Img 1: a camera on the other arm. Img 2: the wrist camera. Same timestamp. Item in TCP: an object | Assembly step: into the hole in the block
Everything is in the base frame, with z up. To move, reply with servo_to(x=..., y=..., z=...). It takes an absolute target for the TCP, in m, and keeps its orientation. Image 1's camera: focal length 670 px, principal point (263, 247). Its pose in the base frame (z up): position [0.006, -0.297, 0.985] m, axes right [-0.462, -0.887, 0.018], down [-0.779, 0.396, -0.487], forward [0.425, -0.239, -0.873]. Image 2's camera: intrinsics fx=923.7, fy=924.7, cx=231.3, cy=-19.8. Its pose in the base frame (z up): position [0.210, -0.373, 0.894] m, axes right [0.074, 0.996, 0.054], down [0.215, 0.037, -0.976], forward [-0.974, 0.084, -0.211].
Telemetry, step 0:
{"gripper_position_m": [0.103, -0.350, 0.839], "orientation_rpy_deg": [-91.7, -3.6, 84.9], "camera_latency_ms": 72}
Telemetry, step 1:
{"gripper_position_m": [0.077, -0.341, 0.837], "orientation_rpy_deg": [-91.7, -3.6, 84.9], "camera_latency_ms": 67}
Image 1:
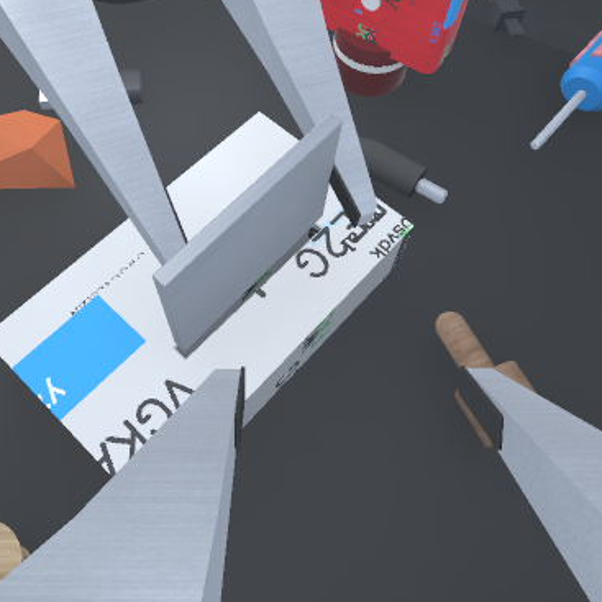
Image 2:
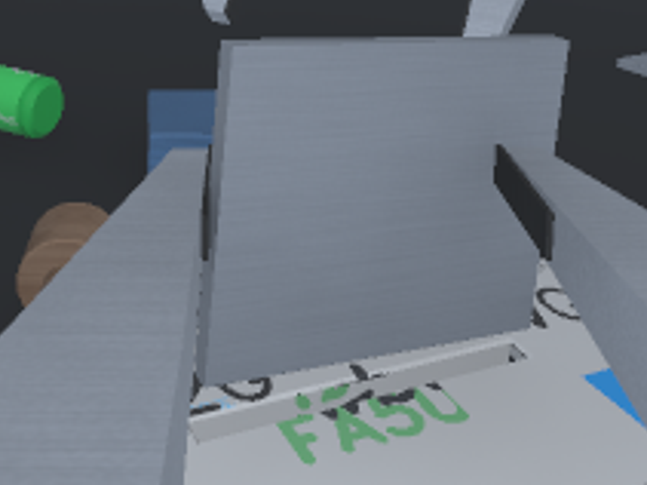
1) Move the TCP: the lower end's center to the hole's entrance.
servo_to(x=0.077, y=-0.341, z=0.831)
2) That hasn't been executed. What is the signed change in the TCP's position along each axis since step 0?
[-0.026, 0.009, -0.002]
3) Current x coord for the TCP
0.077 m
